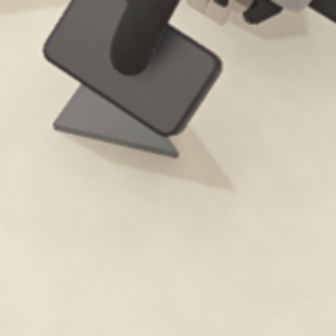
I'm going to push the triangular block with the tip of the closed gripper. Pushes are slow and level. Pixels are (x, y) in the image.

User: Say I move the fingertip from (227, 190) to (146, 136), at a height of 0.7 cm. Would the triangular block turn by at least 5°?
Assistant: No

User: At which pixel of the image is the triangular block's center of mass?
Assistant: (112, 111)

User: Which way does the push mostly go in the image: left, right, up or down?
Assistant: left
